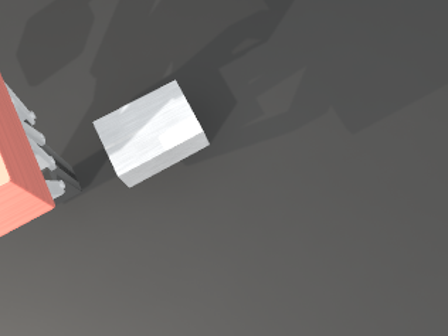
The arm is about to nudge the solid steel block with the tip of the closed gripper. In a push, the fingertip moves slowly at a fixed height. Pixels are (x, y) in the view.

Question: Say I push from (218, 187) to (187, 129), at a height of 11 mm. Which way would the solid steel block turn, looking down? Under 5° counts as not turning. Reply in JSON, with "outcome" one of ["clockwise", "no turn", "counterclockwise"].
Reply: {"outcome": "counterclockwise"}
